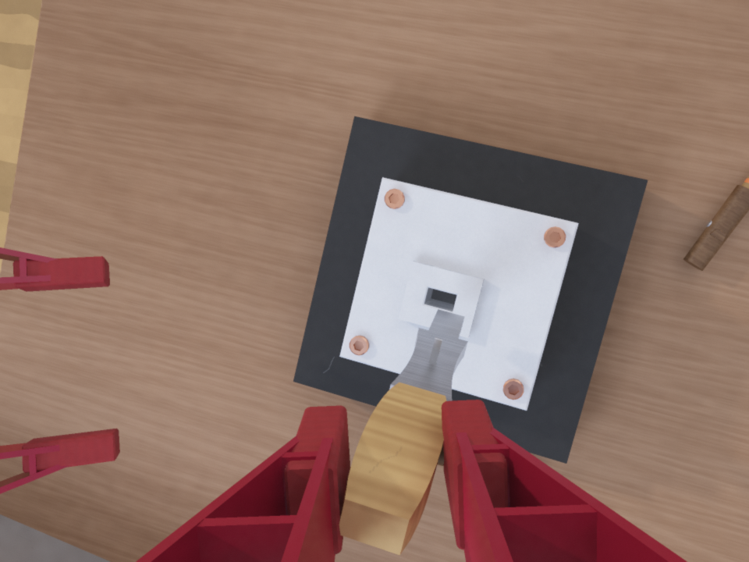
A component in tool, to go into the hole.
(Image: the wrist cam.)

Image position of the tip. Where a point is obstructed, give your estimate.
[449, 319]
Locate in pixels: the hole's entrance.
[440, 299]
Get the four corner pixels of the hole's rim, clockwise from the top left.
[428, 287], [457, 295], [452, 311], [423, 304]
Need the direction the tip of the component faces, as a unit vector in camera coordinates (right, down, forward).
[0.23, -0.26, 0.94]
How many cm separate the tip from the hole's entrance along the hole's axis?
Hard to tell when looking along the axis: about 0.40 to 2.50 cm. A look from the side would help.
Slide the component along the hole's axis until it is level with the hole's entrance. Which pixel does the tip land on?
[452, 315]
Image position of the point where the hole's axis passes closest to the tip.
[436, 302]
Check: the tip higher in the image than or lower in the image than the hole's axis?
lower
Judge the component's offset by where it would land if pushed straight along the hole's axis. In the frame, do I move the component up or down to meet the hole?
up
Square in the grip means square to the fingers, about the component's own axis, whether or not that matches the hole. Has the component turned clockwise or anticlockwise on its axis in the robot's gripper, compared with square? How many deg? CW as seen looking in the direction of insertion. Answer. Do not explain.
clockwise, 15°
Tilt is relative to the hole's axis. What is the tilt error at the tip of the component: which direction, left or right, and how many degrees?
Right, 2°
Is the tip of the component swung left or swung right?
It's swung right.
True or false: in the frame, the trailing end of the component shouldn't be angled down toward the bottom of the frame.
True
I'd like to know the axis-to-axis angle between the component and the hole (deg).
11°
